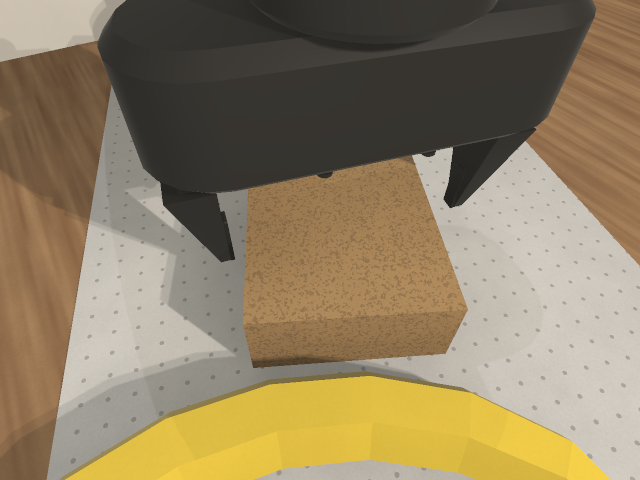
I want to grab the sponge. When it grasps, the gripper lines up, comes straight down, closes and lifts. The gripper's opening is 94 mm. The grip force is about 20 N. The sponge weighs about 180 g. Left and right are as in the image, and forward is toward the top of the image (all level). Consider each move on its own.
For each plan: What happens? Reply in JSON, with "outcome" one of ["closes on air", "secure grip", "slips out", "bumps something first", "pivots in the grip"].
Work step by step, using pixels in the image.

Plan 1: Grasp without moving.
Open fingertips: (234, 254) and (446, 204)
Their height above the table: 15 mm
Way in: clear.
The fingers overlap it by 15 mm from their tips.
Width at the pads: 72 mm
Once gripped, the pads press on it about 10° from head-on.
Weight: about 180 g
Center of mass: (336, 223), 3 mm horizontally from the middle of where it's gripped
The pads can hold that.
Answer: {"outcome": "secure grip"}

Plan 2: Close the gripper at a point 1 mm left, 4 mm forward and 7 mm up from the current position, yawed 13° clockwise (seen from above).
Open fingertips: (229, 216) and (455, 203)
Their height above the table: 21 mm
Way in: clear.
The fingers overlap it by 9 mm from their tips.
Width at the pads: 70 mm
Once gripped, the pads press on it head-on.
Weight: about 180 g
Center of mass: (336, 223), 2 mm horizontally from the middle of where it's gripped
The pads can hold that.
Answer: {"outcome": "secure grip"}

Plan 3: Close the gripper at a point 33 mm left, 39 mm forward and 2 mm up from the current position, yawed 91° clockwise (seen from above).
Open fingertips: (252, 111) and (298, 234)
Their height above the table: 16 mm
Way in: a finger hits the sponge at (292, 214).
Answer: {"outcome": "bumps something first"}

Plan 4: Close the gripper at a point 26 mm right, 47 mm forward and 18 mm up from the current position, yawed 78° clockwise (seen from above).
Open fingertips: (345, 80) and (474, 185)
Their height above the table: 33 mm
Way in: clear.
Between the pads: nothing. They close 3 mm short of it.
Answer: {"outcome": "closes on air"}

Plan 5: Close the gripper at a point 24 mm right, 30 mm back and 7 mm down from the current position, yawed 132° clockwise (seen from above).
Open fingertips: (369, 411) and (439, 218)
Their height above the table: 8 mm
Way in: a finger hits the banana at (364, 393).
Answer: {"outcome": "bumps something first"}
